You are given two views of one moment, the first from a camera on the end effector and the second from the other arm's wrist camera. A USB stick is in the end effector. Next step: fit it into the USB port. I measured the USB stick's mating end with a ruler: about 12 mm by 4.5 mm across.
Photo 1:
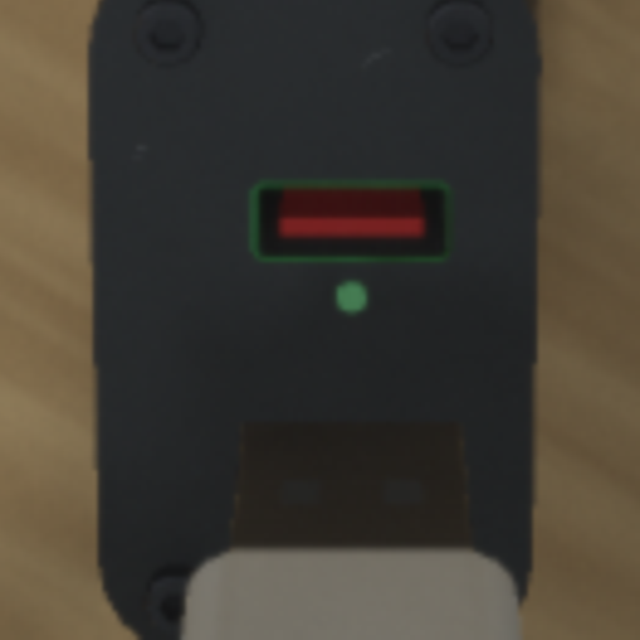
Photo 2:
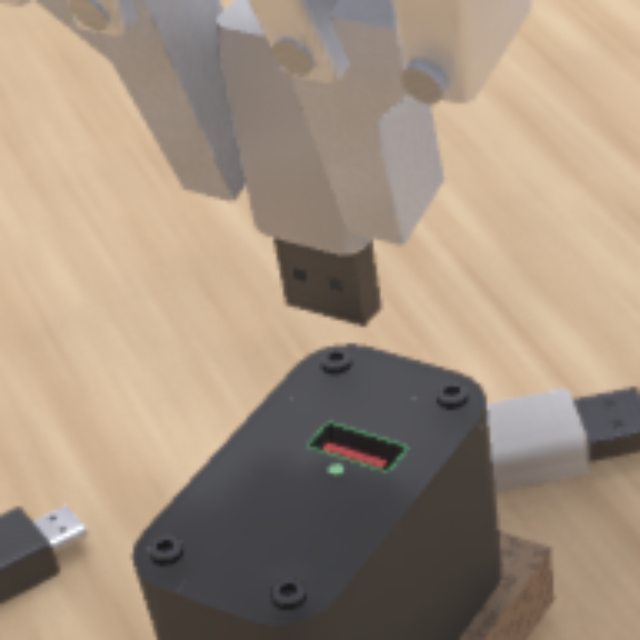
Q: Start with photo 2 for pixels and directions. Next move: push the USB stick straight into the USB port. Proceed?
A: Yes. It's lined up and straight, so guide it straight in.
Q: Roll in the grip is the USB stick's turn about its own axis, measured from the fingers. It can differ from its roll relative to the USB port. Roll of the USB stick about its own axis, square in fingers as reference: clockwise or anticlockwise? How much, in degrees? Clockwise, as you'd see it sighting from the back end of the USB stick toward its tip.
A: 0°
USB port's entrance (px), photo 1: [351, 221]
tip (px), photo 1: [351, 456]
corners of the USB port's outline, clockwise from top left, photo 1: [256, 185], [446, 185], [446, 257], [257, 257]
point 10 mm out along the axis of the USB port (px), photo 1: [351, 310]
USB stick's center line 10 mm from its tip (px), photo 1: [351, 594]
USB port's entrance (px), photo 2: [357, 446]
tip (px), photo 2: [333, 307]
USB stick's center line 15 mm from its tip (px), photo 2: [316, 205]
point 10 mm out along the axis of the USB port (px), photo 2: [347, 389]
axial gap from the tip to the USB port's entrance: 0.0232 m
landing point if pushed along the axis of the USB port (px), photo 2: [357, 446]
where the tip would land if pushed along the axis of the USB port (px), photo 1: [351, 221]
